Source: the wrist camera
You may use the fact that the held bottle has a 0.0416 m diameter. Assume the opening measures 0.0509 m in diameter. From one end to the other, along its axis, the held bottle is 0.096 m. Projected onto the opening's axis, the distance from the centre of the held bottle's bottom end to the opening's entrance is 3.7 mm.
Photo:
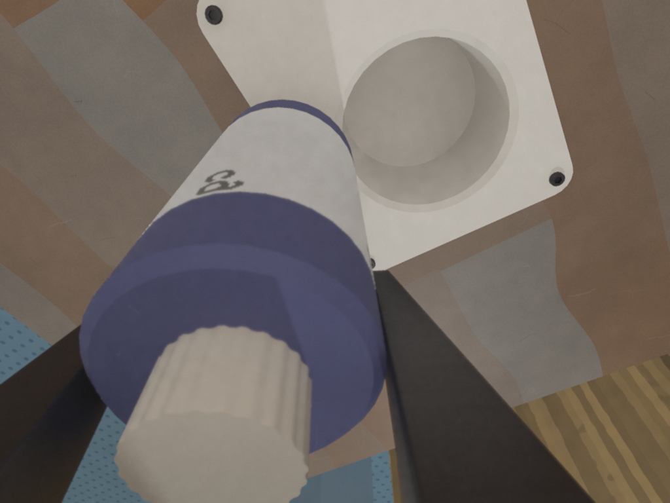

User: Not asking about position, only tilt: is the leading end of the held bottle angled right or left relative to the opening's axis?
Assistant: left
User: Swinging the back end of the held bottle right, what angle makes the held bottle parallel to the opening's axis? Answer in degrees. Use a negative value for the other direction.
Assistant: -2
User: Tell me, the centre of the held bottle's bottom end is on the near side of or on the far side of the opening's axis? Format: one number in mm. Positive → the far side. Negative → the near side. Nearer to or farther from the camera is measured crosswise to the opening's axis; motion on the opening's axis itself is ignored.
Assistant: 6.7
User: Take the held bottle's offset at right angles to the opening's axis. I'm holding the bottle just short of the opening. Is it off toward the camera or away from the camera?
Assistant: It's off away from the camera.
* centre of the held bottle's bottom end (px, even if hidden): (286, 167)
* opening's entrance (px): (425, 131)
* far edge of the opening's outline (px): (423, 206)
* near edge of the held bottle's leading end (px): (277, 105)
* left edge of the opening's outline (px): (342, 138)
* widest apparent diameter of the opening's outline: 179 px
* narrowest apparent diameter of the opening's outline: 159 px
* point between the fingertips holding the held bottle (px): (261, 287)
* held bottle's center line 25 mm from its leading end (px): (278, 201)
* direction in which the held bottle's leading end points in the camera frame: [-0.02, -0.52, 0.85]
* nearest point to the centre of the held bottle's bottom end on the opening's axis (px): (427, 134)
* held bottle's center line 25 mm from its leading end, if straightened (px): (274, 201)
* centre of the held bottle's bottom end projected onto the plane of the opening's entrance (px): (288, 163)
